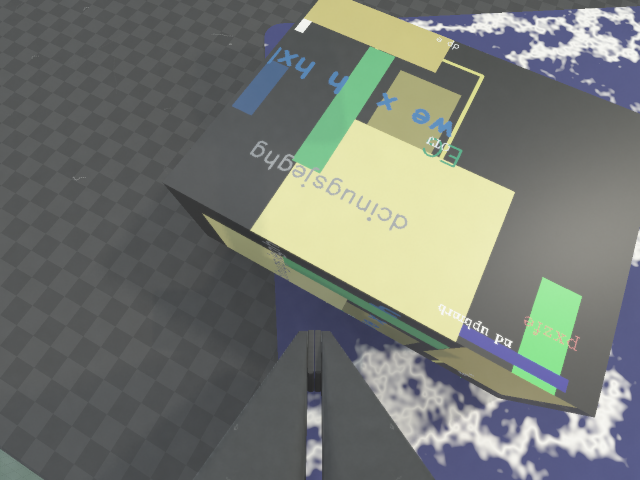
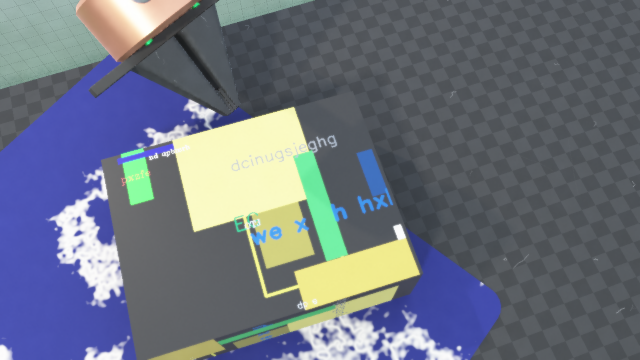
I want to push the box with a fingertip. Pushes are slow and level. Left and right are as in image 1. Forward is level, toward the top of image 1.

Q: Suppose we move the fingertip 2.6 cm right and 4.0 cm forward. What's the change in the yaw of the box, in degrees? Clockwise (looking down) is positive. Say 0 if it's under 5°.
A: 0

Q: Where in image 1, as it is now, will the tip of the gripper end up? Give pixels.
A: (382, 232)

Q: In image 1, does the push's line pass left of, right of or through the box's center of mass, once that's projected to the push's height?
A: Through it

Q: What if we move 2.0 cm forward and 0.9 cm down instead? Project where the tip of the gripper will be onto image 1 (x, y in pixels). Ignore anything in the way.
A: (314, 288)

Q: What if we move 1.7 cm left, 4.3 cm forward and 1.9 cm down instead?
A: (276, 240)

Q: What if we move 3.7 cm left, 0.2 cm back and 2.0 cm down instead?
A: (220, 346)

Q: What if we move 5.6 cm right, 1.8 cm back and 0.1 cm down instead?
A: (483, 397)

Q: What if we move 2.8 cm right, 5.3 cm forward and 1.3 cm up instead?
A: (393, 185)

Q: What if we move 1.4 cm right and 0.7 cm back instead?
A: (355, 361)

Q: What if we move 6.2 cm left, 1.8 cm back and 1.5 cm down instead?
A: (144, 394)
